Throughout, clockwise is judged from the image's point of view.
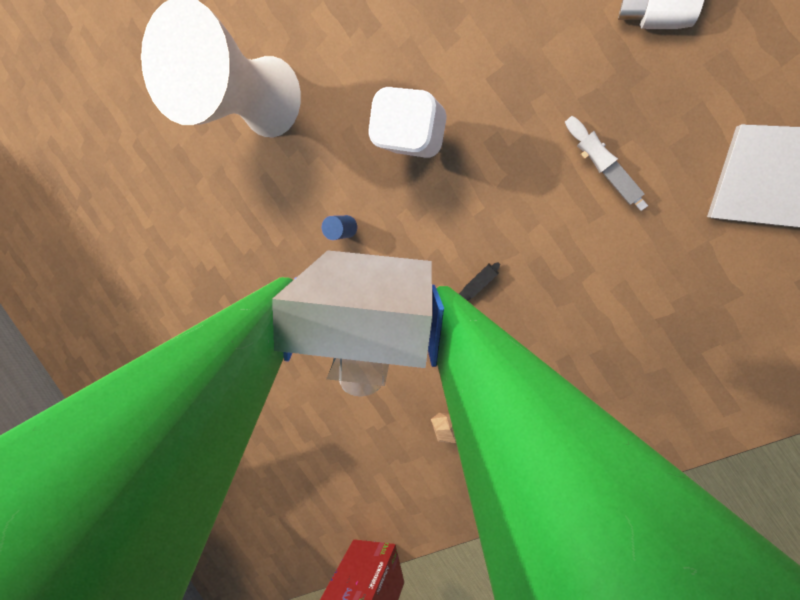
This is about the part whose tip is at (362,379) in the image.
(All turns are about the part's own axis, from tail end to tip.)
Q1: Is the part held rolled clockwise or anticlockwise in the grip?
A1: Clockwise

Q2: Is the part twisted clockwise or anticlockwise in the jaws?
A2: Clockwise
